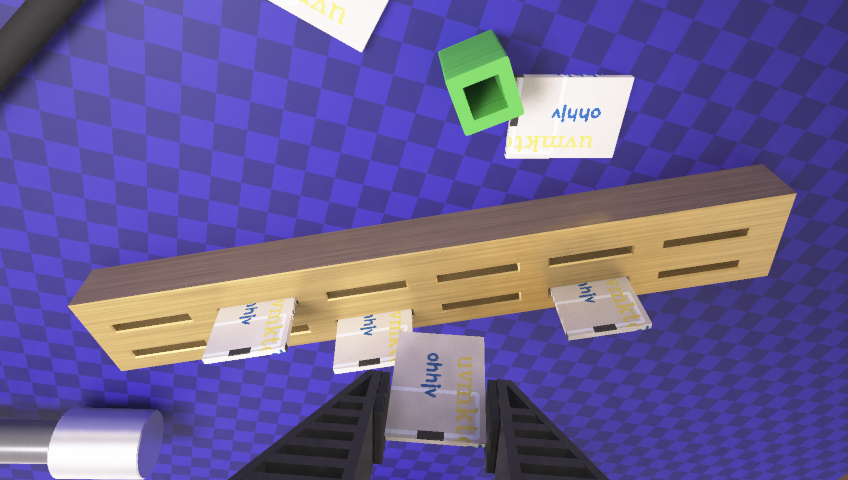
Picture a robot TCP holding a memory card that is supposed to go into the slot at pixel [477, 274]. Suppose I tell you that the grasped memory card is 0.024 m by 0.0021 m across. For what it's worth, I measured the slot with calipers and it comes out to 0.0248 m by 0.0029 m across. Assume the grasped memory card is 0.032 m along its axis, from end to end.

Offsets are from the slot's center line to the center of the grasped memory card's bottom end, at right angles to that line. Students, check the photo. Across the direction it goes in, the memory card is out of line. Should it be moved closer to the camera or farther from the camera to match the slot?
Closer

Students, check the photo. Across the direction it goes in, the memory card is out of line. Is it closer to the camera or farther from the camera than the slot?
Farther

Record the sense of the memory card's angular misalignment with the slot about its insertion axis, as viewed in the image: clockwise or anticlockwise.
clockwise

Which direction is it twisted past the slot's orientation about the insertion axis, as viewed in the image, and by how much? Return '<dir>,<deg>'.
clockwise,10

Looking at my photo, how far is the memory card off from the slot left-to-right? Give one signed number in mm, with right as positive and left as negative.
-13.3 mm

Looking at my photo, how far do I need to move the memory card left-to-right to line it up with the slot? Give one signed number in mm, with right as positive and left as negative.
+13.3 mm

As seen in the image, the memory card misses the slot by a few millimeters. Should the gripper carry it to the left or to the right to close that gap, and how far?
To the right, 13.3 mm

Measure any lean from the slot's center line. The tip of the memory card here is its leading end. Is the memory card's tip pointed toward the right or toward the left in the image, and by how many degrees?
Toward the right, 8°

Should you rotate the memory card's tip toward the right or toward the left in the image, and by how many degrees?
Toward the left, 8°

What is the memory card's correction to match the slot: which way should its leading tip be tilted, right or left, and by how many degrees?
Left, 8 degrees
